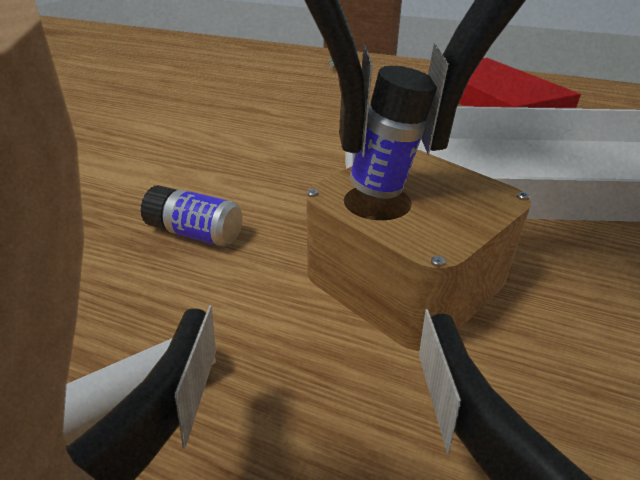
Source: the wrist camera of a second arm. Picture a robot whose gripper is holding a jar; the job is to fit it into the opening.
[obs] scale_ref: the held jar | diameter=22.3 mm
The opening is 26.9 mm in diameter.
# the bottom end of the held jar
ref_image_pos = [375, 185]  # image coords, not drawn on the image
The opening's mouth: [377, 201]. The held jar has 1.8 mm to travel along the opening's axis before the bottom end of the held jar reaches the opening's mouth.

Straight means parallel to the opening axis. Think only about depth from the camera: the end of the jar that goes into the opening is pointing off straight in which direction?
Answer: Away from the camera
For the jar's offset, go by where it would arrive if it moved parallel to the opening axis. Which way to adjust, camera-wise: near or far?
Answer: Near.
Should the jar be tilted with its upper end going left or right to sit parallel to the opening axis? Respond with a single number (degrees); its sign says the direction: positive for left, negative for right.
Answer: +10
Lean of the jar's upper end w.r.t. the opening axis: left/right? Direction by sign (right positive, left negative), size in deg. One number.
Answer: +10
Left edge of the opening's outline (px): [343, 198]
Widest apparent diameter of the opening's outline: 68 px
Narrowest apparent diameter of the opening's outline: 36 px
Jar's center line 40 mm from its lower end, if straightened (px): [383, 88]
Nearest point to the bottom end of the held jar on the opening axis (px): [377, 197]
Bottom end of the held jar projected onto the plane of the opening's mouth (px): [374, 189]
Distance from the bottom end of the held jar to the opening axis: 9.0 mm
